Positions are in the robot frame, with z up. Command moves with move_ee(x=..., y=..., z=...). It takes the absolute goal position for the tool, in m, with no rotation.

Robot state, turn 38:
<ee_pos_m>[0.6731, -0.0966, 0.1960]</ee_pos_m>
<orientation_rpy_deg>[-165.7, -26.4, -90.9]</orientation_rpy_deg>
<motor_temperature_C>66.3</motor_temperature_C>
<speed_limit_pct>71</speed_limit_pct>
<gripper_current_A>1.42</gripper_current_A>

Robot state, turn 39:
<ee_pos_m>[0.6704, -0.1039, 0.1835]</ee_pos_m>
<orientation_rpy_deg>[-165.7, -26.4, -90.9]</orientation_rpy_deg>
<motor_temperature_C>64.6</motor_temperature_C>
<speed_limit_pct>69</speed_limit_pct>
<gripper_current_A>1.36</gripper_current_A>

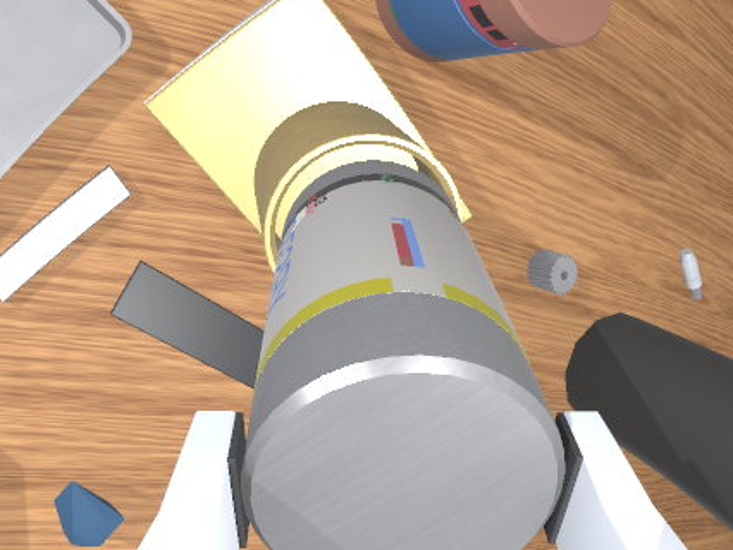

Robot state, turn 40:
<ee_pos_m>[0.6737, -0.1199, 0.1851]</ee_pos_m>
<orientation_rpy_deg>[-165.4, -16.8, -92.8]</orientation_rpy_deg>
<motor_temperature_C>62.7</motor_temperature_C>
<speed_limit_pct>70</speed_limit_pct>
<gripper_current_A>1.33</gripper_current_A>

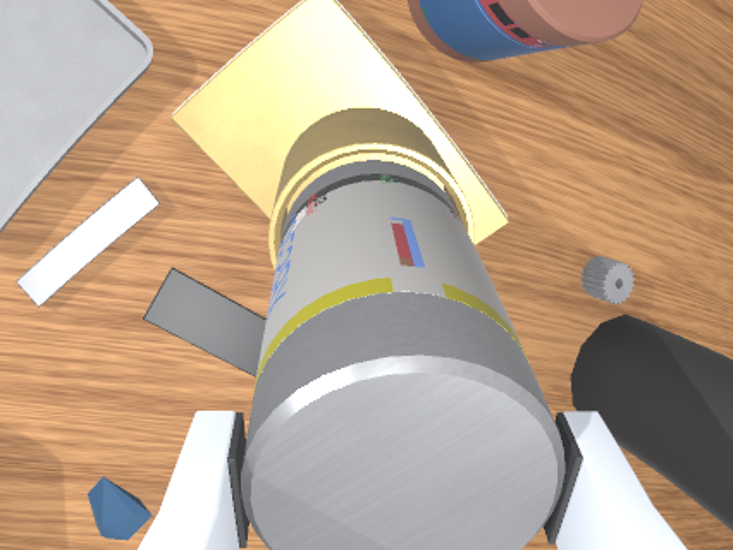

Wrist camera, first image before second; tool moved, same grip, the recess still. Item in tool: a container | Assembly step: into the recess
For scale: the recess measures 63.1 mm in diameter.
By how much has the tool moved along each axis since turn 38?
[0.0006, -0.0233, -0.0109]
